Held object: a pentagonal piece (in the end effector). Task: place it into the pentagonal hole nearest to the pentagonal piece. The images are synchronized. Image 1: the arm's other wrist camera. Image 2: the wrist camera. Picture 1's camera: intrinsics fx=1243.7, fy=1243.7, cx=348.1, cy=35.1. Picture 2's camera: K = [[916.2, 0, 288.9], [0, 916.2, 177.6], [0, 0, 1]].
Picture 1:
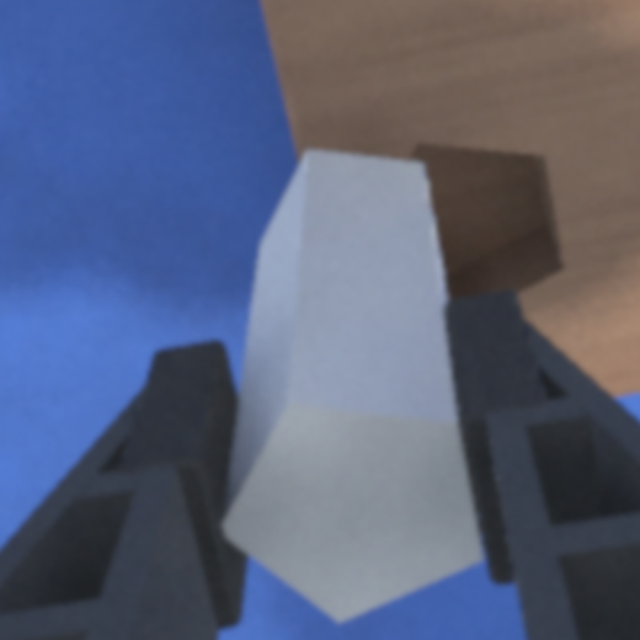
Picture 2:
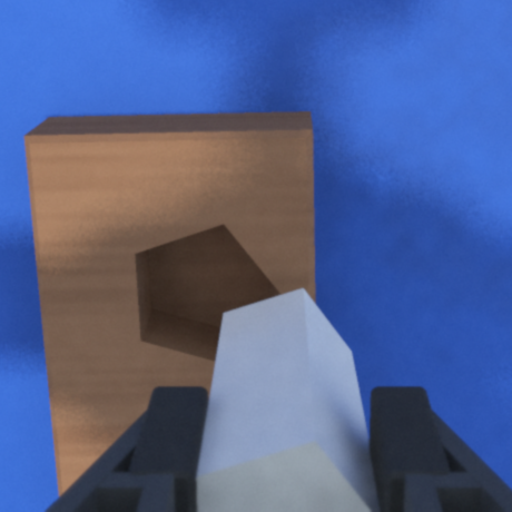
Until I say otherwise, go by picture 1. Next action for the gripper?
Swing the pentagonal piece's back end 2.4° to the near side, pivoting on its tip. Shift the pentagonal piece 12.9 mm right and 5.3 mm to the far side. Then slide it straight in.
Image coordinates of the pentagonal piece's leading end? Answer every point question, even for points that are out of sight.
(355, 227)
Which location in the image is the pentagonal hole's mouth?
(469, 229)
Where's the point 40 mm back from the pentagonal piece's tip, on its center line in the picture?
(356, 456)
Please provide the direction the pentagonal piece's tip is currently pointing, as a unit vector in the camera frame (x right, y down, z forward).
[0.00, -0.32, 0.95]
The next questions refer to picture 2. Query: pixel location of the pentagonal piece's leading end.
(281, 351)
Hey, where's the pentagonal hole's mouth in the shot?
(202, 296)
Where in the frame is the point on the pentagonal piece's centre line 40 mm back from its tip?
(282, 497)
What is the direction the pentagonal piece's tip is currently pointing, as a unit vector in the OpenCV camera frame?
[-0.01, -0.21, 0.98]
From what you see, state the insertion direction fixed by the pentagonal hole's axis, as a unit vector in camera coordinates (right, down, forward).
[0.00, -0.25, 0.97]
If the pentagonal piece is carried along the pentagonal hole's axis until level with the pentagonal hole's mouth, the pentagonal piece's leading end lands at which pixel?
(281, 332)
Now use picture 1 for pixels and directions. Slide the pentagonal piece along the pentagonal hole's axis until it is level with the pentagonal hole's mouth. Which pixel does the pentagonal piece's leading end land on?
(354, 201)
